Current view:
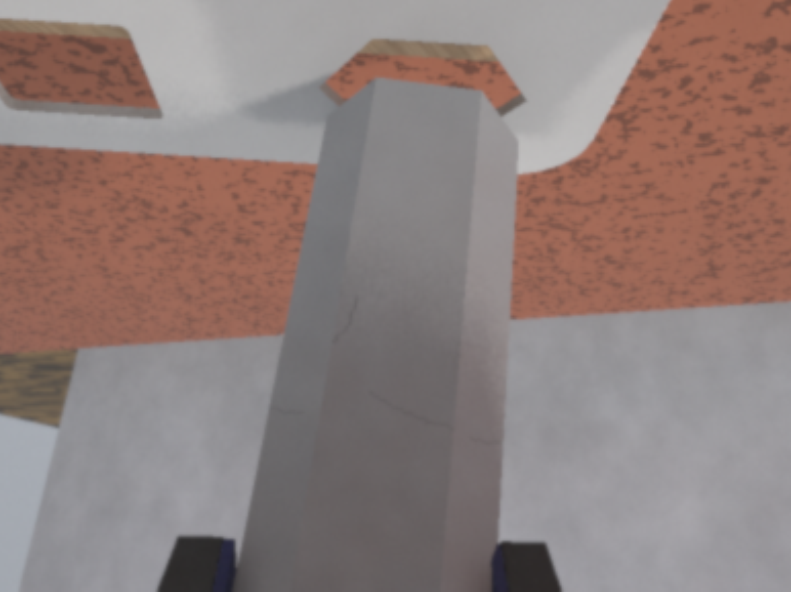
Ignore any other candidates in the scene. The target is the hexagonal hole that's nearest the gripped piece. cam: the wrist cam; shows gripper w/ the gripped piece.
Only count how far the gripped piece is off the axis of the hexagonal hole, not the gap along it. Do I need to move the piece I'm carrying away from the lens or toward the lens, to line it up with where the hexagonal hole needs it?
I need to move it toward the lens.

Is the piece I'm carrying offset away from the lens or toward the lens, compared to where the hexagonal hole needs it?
It's offset away from the lens.

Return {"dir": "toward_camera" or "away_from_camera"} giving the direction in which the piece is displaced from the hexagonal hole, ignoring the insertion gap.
{"dir": "away_from_camera"}

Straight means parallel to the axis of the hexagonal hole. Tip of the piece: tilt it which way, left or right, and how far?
5° to the left

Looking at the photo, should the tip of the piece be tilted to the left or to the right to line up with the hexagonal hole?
To the left.

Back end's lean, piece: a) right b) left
b
